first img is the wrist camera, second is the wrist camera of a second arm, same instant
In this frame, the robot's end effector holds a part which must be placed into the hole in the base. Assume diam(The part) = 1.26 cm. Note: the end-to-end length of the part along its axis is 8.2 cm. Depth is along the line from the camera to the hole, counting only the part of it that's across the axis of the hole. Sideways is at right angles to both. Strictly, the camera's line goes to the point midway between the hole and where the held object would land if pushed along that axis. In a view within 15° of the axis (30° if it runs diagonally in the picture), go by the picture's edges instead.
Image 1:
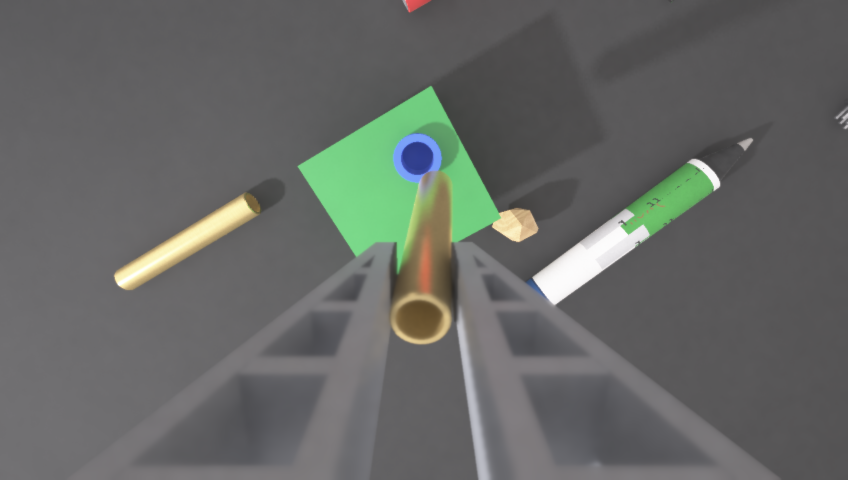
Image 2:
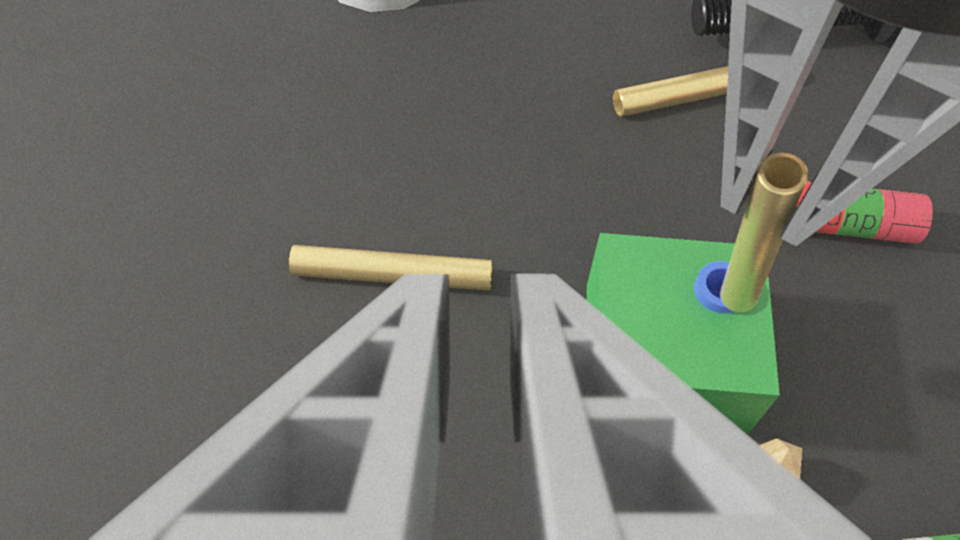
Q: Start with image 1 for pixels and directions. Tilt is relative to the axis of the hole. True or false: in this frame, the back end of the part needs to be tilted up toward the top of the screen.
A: True

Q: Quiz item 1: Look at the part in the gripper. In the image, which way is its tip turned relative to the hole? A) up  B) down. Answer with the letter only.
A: A

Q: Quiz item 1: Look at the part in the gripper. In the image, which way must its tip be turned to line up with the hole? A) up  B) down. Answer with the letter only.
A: B

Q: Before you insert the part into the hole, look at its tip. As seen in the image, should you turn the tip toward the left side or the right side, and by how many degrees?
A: The left side, 3.6 degrees

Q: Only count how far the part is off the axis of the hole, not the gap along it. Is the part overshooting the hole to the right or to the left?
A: right

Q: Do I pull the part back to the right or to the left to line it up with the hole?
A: left

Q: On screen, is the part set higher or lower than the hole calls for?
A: lower

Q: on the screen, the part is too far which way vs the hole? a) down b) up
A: a
